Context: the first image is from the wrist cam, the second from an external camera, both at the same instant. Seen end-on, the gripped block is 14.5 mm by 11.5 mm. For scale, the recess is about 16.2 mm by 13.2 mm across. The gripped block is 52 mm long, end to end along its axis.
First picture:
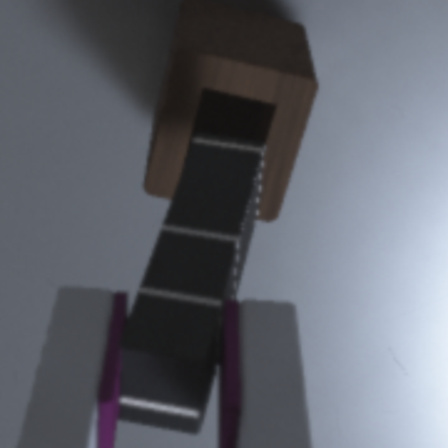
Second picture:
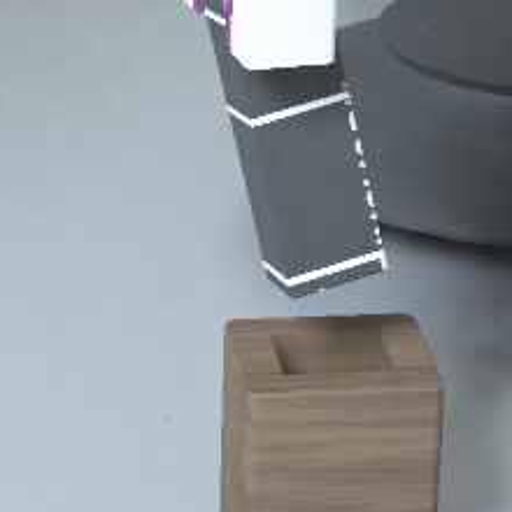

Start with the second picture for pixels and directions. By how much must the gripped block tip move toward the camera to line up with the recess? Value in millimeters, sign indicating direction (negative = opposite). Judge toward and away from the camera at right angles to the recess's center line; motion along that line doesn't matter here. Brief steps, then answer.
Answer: The second picture: tip at (327, 275), recess at (332, 352)
The first picture: tip at (228, 172), recess at (228, 138)
Let g be the gap along the axis, d the offset away from the second picture's camera, and s the offset to the right in the second picture
s ≈ -1.2 mm
In the second picture it looks 10.7 mm out along the axis: 0.9 g + 0.43 d = 10.7
In the first picture it looks -0.1 mm across the axis (right is positive): -0.9 d + 0.43 s = -0.1
Solving: g = 12.1 mm, d = -0.5 mm
=> -0.5
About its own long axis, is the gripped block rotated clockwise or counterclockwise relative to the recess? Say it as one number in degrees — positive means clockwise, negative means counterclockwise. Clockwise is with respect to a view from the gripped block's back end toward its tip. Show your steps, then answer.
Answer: Across its tip, its midline runs from (279, 290) to (374, 260)
Matched to the recess, that would run from (277, 288) to (376, 263)
So it's rolled about 10° counterclockwise
=> -10
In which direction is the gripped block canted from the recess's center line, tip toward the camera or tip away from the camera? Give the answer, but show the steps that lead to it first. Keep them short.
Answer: If it were straight, the gripped block would be seen about 66° from end-on
It's seen about 72° from end-on
Its back end leans 72 - 66 = 6° away from the camera, so its tip points toward the camera
=> Toward
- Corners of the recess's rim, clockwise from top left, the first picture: (203, 87), (277, 104), (252, 188), (181, 171)
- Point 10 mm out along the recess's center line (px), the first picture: (228, 160)
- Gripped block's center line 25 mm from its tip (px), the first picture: (199, 266)
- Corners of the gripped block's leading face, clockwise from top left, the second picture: (267, 280), (361, 251), (388, 270), (292, 301)
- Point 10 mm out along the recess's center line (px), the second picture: (335, 288)
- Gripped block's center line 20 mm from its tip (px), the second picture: (297, 142)
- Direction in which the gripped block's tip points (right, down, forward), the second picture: [0.21, 0.94, 0.26]
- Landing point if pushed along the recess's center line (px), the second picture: (324, 353)
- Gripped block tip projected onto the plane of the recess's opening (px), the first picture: (227, 145)
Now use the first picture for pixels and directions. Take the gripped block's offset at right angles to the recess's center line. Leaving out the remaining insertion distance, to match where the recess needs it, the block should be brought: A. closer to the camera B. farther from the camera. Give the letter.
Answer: A
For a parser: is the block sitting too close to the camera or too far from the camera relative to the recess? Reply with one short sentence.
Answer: It is too far from the camera.
